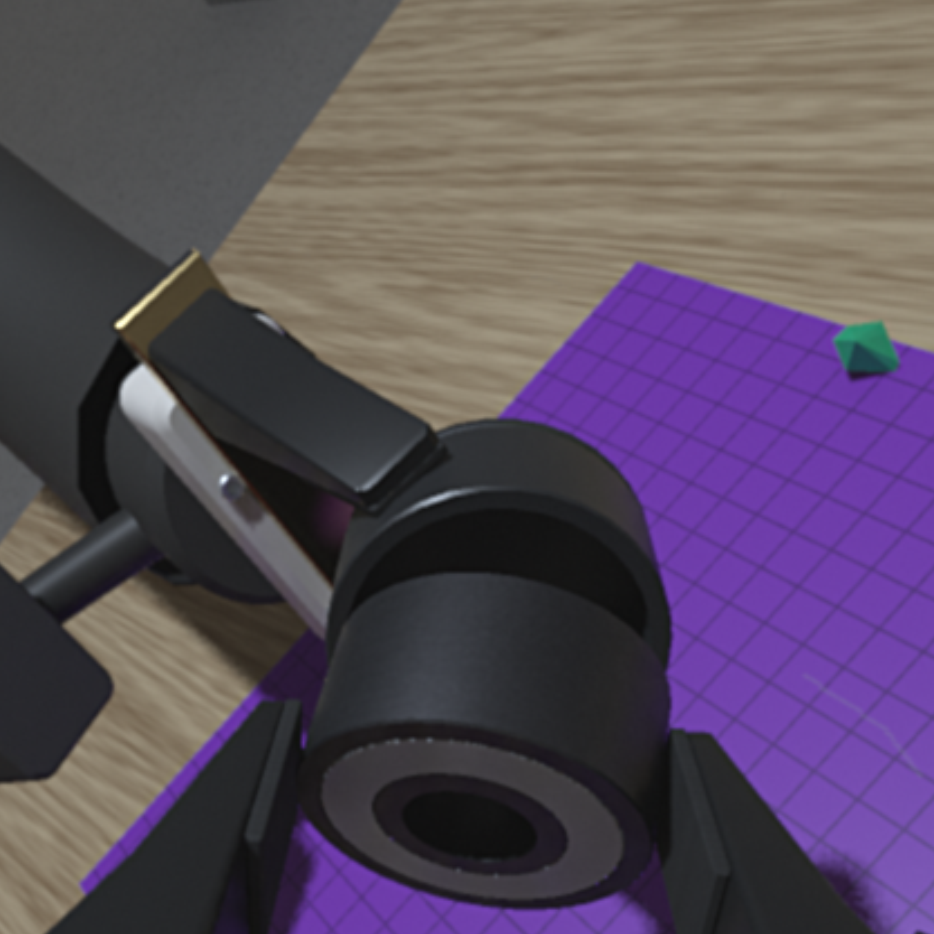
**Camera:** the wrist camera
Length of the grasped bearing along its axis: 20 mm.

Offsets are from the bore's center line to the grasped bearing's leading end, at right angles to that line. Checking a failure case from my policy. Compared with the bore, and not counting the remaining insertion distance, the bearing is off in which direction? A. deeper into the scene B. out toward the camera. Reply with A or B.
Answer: B

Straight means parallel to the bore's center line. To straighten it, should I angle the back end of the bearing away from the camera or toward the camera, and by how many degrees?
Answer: Toward the camera, 19.9 degrees

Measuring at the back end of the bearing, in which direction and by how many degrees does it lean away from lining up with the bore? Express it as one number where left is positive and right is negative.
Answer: +11.1°
